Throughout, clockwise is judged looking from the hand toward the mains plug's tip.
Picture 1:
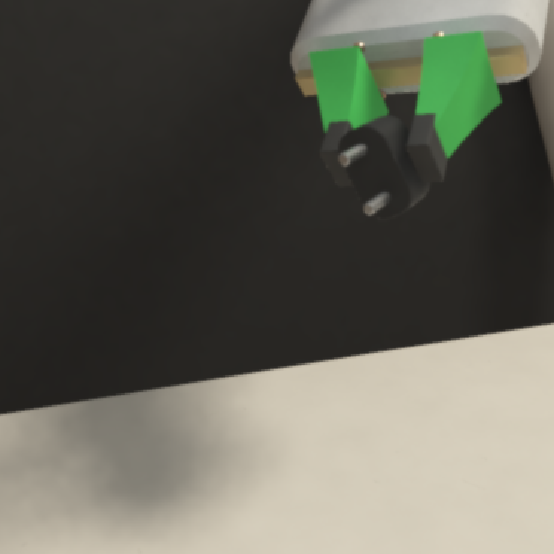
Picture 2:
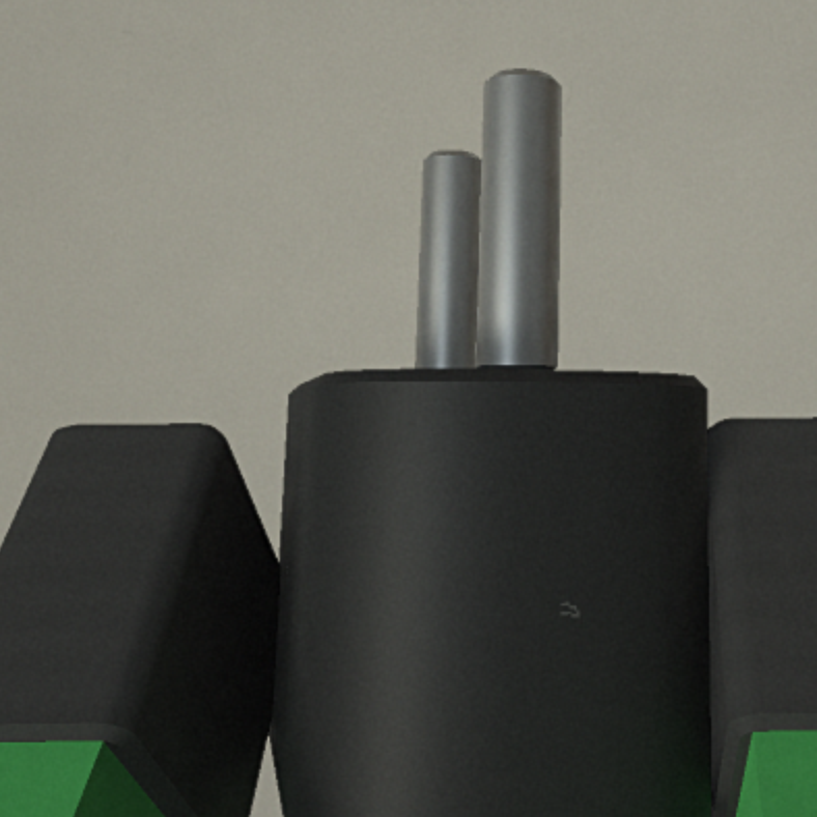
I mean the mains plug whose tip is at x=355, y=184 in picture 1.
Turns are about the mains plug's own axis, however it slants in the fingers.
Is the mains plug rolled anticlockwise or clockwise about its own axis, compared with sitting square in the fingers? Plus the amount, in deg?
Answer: 20° clockwise
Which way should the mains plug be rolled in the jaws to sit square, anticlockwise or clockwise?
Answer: anticlockwise
